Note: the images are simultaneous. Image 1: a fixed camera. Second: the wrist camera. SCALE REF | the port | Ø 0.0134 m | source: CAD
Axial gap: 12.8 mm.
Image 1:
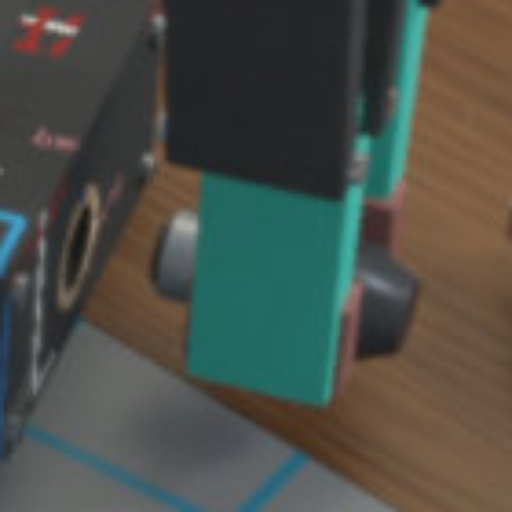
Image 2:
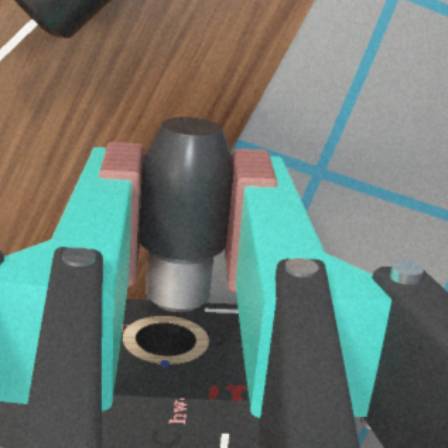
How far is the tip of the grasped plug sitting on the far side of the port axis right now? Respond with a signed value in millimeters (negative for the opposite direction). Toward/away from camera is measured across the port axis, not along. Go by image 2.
-4.4
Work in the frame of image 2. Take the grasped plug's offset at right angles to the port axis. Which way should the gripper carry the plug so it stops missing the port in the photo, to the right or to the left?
It should carry it to the left.
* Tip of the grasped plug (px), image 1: (159, 250)
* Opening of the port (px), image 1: (78, 247)
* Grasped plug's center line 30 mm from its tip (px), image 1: (356, 302)
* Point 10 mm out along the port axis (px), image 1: (142, 262)
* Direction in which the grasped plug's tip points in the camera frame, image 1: [-0.93, -0.29, 0.23]
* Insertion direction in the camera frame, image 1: [-0.94, -0.26, 0.23]
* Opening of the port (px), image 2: (165, 339)
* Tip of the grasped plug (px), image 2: (176, 300)
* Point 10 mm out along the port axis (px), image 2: (167, 300)
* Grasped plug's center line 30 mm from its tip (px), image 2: (188, 165)
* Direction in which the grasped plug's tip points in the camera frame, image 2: [-0.08, 0.97, 0.22]
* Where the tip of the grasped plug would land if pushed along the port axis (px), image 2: (173, 351)
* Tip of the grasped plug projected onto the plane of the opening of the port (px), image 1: (75, 230)
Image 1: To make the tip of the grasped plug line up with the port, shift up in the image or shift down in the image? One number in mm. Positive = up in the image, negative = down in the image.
-2.3
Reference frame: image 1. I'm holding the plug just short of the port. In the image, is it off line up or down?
up
